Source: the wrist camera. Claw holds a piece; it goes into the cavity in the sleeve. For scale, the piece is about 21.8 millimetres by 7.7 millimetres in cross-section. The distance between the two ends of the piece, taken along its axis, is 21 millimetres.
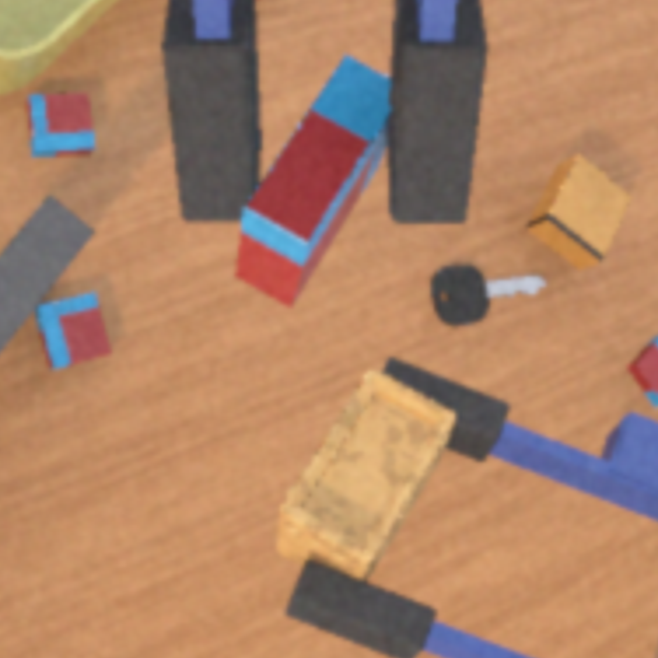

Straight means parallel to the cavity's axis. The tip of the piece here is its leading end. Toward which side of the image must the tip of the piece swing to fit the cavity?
Right
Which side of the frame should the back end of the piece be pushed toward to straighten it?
Left
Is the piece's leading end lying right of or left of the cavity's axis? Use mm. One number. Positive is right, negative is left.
-14
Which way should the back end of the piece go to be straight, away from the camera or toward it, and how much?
Away from the camera, 10 degrees.
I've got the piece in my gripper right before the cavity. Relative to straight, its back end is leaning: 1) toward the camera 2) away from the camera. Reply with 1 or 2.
1
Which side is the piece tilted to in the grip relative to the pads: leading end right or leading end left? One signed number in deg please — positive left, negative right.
6
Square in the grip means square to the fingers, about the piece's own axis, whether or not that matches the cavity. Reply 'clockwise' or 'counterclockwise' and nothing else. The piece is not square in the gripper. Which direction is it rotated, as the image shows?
clockwise
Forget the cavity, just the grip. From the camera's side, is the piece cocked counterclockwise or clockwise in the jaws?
clockwise
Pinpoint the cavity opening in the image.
(370,461)
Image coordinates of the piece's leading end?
(308,220)
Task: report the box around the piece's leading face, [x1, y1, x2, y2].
[234, 136, 378, 309]
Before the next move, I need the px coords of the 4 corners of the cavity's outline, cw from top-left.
(377,385), (437,418), (362,541), (300,505)
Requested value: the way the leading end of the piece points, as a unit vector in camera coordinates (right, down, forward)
[-0.07, 0.30, 0.95]
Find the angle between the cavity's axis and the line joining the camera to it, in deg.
22°
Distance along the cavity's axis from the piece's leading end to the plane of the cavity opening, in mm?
71 mm
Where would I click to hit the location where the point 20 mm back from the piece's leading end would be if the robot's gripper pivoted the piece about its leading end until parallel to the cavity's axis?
(316,121)
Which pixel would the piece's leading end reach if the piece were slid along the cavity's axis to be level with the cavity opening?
(288,444)
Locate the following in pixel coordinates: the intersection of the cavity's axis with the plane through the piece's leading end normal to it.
(423,244)
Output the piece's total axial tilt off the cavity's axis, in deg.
11°
